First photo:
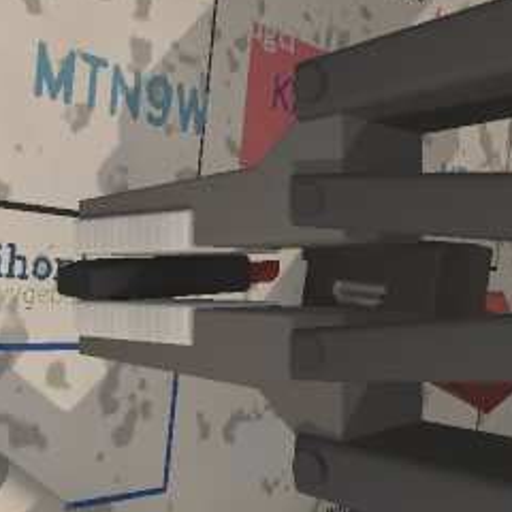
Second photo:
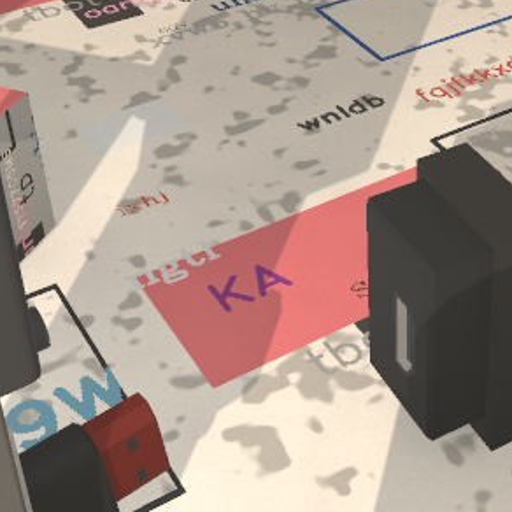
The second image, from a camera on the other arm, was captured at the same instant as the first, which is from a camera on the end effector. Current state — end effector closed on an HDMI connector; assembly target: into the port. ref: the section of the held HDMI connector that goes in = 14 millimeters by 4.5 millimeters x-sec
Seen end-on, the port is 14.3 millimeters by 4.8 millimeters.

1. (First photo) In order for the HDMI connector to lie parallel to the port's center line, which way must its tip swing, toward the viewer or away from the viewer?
away

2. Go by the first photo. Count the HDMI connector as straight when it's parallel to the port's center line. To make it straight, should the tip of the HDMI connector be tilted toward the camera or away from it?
The tip should be tilted 3° away from the camera.

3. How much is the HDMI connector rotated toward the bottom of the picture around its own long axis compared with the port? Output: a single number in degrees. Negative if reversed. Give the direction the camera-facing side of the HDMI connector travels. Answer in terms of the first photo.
-5

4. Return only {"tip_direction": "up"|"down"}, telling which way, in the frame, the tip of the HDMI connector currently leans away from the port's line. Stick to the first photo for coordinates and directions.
{"tip_direction": "up"}

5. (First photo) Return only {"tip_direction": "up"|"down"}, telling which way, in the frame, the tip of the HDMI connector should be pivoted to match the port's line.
{"tip_direction": "down"}

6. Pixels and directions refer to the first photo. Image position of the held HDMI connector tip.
x=255, y=271

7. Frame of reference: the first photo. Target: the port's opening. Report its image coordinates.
x=358, y=293

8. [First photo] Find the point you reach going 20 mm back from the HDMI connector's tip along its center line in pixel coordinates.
x=184, y=275

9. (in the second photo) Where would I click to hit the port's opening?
x=404, y=337

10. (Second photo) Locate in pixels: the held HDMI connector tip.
x=156, y=434

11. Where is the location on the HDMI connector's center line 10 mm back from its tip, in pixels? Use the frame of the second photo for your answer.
x=92, y=473

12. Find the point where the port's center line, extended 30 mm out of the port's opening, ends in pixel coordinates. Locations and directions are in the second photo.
x=229, y=411

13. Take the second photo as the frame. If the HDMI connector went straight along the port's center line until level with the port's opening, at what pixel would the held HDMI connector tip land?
x=402, y=331

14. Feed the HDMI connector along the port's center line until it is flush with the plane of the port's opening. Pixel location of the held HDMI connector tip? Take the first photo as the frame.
x=362, y=292

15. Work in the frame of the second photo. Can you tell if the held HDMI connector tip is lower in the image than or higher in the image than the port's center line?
higher

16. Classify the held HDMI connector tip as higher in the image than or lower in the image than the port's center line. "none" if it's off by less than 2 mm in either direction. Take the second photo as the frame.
none
